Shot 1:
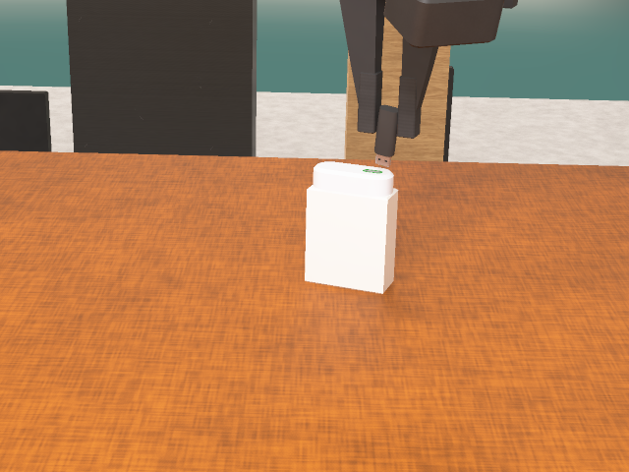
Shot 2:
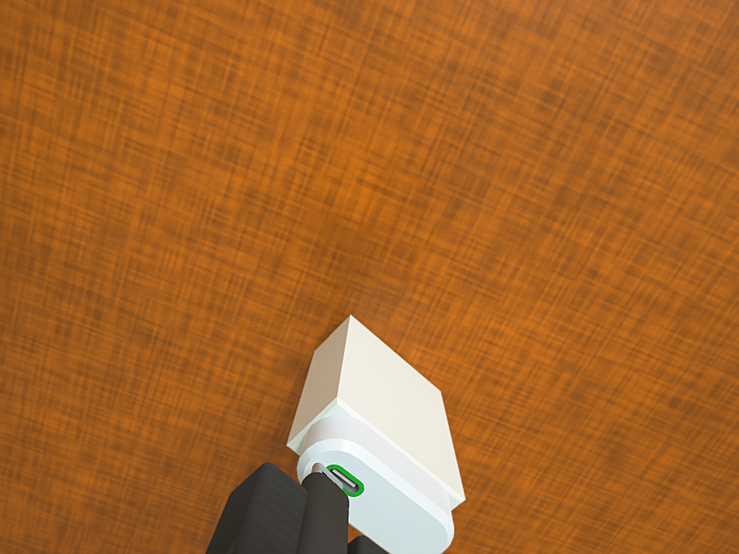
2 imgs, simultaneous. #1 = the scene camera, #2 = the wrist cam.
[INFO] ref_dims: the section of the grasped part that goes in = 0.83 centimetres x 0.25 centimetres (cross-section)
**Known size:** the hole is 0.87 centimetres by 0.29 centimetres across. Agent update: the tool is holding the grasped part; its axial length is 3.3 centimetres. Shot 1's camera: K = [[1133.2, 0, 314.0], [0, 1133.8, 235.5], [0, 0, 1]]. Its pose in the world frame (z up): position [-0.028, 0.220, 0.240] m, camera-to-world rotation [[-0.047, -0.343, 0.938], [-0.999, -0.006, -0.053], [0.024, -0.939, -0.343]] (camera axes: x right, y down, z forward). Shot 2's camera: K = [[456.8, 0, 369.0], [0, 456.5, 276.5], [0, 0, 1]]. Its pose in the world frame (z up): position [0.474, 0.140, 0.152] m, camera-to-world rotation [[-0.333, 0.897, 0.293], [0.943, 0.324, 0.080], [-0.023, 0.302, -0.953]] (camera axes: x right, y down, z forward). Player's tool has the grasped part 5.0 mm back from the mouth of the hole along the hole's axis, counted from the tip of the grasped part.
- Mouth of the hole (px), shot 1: (372, 171)
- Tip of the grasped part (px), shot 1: (382, 164)
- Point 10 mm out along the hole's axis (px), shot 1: (373, 153)
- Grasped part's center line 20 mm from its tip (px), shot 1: (386, 131)
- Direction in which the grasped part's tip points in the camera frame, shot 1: [-0.08, 0.82, 0.56]
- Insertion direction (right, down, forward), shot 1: [-0.02, 0.94, 0.34]
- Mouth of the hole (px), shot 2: (343, 480)
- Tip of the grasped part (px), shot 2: (327, 476)
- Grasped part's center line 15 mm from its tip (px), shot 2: (322, 516)
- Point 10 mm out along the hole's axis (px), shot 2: (340, 515)
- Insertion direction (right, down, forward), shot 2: [0.02, -0.30, 0.95]
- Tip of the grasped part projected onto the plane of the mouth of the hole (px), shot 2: (330, 460)
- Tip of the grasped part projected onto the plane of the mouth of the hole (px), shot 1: (382, 173)
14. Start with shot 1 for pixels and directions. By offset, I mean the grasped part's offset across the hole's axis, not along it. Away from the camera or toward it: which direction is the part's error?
Toward the camera.
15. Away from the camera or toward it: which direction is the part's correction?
Away from the camera.
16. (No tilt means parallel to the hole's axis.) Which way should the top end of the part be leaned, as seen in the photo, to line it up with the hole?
Left
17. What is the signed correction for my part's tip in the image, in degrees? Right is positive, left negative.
3.9°
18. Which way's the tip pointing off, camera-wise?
Away from the camera.
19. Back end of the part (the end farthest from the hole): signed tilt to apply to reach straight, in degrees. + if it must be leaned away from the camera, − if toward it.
14.1°
